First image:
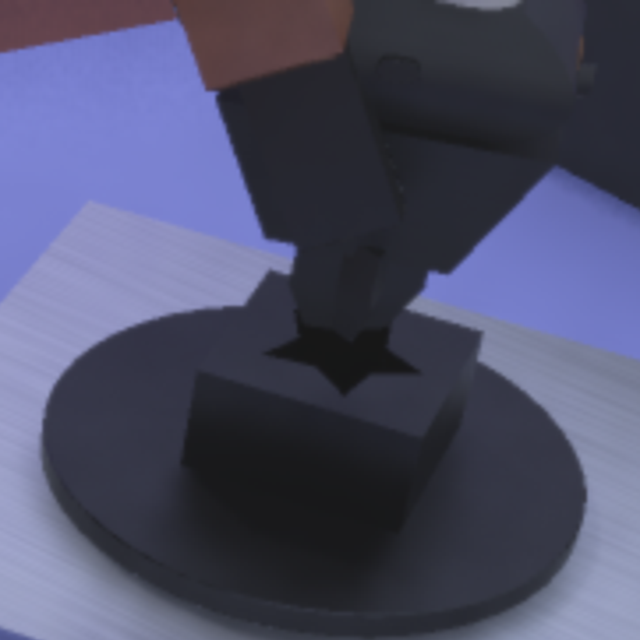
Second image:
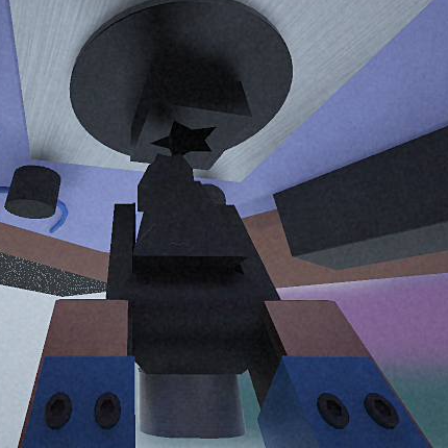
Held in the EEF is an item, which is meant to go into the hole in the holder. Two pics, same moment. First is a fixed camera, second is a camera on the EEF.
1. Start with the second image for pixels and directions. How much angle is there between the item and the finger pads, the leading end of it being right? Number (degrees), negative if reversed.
0
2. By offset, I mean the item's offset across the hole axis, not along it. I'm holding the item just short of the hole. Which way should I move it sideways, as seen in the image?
Right.
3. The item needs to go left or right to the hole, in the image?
Right
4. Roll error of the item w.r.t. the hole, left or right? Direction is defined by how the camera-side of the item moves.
Left
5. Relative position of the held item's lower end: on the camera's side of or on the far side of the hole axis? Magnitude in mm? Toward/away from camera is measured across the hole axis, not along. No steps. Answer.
Camera's side, 3 mm
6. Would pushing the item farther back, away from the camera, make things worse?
No
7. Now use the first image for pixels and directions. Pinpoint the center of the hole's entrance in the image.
x=343, y=350
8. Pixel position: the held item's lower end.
x=342, y=318
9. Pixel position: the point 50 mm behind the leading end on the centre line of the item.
x=399, y=67
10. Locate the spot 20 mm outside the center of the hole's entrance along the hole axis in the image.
x=363, y=257
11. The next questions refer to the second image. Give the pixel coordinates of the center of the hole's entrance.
x=185, y=141
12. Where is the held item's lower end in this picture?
x=167, y=161
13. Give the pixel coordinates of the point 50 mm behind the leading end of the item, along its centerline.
x=176, y=295
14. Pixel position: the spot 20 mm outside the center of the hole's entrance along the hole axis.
x=190, y=180
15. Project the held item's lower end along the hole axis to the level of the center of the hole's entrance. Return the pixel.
x=165, y=139
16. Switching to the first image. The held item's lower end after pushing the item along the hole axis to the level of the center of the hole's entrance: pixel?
x=330, y=373
